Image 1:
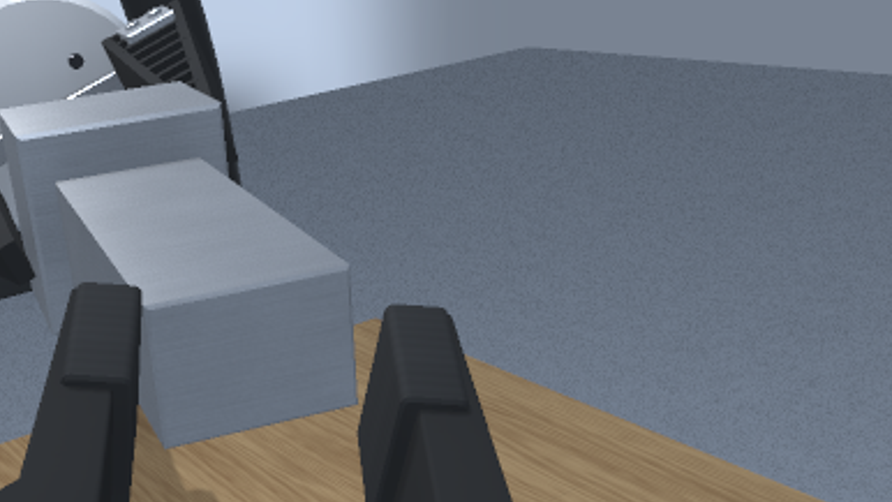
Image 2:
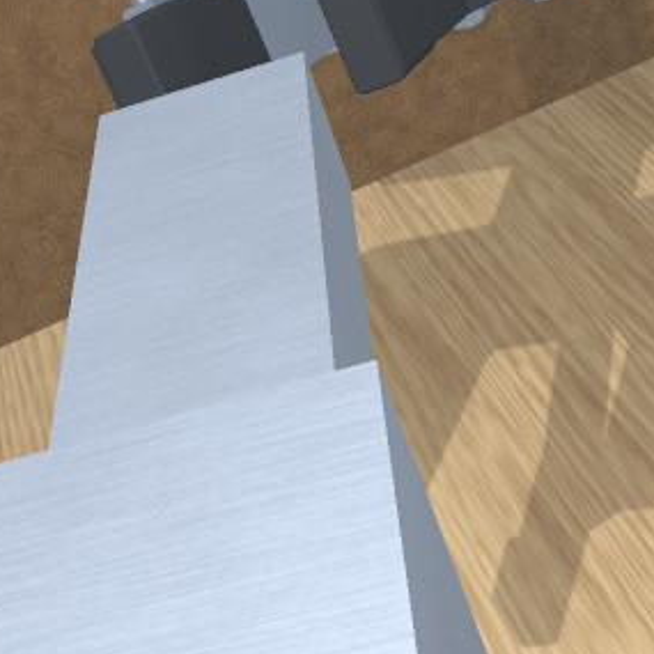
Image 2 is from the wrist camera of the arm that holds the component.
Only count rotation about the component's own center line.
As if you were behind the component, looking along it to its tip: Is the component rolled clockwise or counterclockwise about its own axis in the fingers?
Counterclockwise

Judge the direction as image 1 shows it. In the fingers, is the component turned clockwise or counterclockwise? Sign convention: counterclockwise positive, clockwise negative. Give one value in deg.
-20

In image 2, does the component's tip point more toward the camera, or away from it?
Away

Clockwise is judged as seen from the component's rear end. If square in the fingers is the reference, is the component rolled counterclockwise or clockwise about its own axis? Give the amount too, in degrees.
Counterclockwise, 20°

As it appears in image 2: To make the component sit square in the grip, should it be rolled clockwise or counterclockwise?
Clockwise
